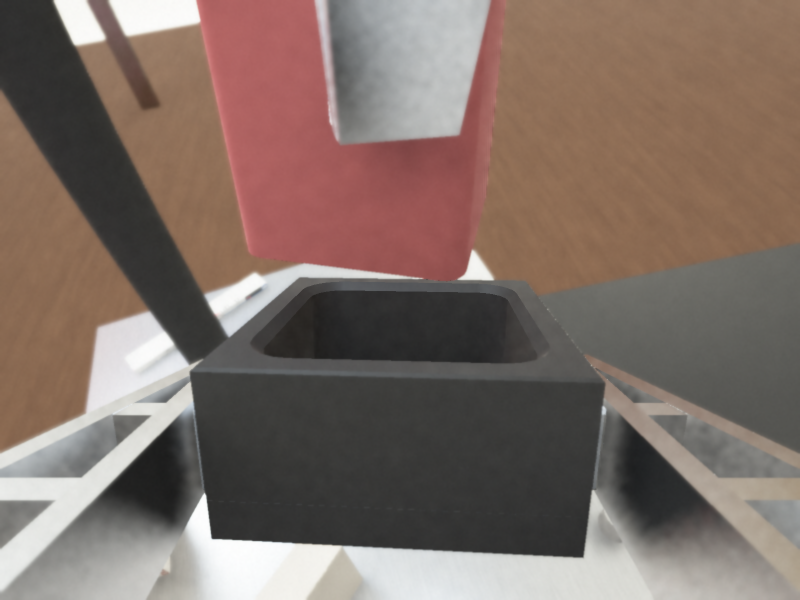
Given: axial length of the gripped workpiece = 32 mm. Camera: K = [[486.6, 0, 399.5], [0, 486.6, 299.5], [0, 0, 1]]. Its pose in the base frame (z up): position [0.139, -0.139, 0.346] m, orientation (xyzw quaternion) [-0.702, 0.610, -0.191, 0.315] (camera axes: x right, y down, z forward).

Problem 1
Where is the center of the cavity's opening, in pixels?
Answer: (403, 312)
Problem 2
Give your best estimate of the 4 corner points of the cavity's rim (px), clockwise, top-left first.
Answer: (316, 282), (504, 285), (547, 359), (249, 352)
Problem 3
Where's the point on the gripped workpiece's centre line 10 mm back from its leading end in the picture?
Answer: (376, 158)
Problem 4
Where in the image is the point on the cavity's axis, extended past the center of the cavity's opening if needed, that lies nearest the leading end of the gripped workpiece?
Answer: (404, 223)
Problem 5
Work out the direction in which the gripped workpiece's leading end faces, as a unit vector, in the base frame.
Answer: [-0.22, 0.07, -0.97]
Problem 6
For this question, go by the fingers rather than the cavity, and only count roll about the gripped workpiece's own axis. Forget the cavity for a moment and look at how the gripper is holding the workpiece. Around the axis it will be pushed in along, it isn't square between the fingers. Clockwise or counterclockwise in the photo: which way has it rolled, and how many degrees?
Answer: clockwise, 28 degrees
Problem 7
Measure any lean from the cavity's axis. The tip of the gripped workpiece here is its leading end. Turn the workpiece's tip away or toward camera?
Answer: toward
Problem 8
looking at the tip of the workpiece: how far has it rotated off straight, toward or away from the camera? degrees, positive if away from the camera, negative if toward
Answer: +20°
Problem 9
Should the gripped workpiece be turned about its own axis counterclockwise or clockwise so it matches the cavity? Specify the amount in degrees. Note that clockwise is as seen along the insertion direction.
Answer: Counterclockwise, 10 degrees
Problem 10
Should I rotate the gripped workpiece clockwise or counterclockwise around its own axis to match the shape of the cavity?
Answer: Counterclockwise
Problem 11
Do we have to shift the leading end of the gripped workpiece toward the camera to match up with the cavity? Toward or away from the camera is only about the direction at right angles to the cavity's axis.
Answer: Yes
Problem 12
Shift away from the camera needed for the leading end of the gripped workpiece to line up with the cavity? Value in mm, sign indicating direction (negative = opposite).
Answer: -5.7
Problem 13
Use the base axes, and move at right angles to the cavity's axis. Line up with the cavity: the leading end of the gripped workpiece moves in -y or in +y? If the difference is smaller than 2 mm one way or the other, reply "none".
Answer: -y
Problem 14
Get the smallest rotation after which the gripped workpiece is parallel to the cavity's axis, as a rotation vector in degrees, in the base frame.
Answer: [-3, 19, 2]
